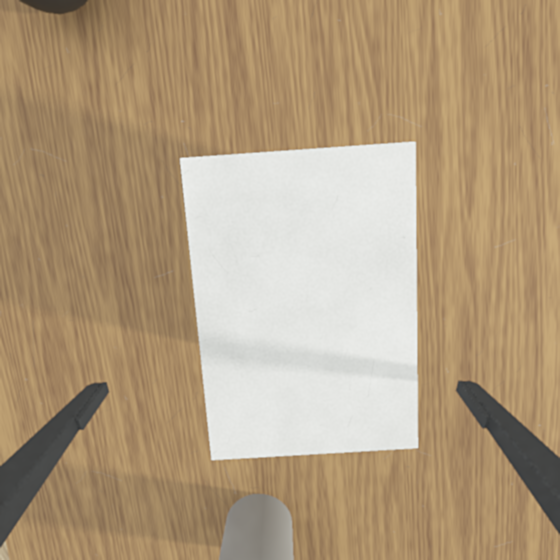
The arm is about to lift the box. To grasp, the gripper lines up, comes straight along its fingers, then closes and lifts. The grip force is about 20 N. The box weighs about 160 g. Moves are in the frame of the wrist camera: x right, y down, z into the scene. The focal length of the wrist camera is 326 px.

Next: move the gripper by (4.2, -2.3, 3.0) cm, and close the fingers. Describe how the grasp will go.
A finger hits the box on the way in.
